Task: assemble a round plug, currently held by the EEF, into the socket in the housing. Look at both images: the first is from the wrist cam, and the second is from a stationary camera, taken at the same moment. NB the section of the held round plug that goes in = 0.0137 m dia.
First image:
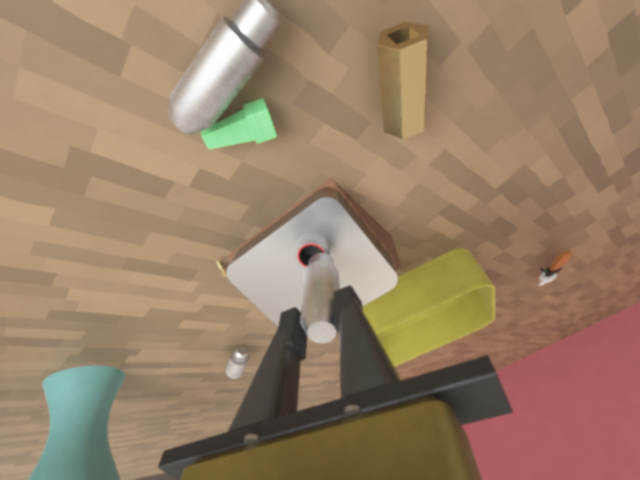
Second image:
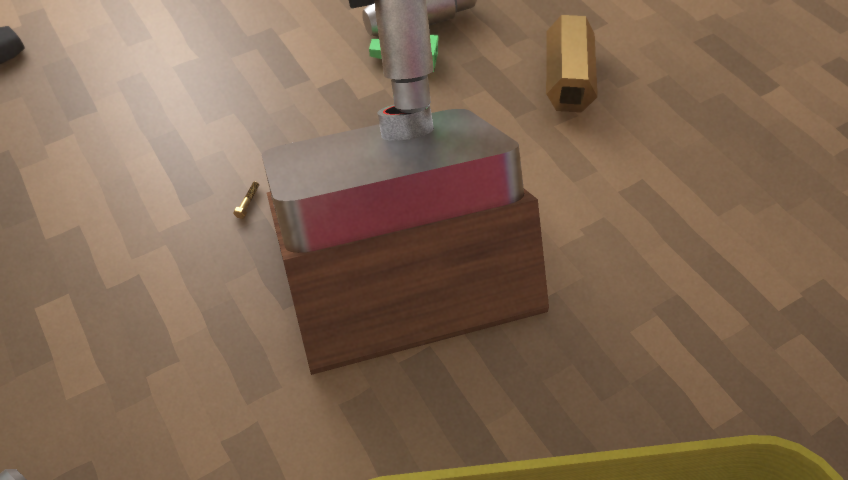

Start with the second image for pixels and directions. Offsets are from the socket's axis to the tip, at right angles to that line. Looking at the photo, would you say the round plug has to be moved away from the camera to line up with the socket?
Yes

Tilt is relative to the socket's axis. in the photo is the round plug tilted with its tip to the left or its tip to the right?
left

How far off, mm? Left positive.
-3.6 mm

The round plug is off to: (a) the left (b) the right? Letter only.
b

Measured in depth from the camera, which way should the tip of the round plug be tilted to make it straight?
Toward the camera

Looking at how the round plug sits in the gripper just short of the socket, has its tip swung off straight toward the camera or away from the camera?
Its tip has swung 3° away from the camera.
